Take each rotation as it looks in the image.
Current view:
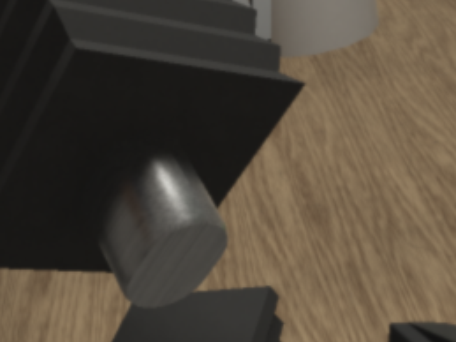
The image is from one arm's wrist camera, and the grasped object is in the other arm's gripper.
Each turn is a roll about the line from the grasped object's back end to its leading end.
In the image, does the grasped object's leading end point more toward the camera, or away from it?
toward

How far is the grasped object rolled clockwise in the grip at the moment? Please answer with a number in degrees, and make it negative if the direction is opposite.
31
